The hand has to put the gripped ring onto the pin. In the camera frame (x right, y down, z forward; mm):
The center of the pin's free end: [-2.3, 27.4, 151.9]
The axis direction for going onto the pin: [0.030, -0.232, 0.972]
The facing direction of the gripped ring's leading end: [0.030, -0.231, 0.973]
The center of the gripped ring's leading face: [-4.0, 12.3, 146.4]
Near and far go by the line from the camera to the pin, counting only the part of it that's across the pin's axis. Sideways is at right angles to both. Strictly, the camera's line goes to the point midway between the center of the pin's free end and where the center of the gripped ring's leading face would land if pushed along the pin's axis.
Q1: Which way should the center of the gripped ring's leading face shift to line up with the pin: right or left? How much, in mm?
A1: right, 3.8 mm

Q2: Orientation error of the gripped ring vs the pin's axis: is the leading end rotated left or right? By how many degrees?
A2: 0.0 degrees

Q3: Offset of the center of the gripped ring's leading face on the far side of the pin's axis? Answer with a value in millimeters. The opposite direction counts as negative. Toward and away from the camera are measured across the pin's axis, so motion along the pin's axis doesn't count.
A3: -15.6
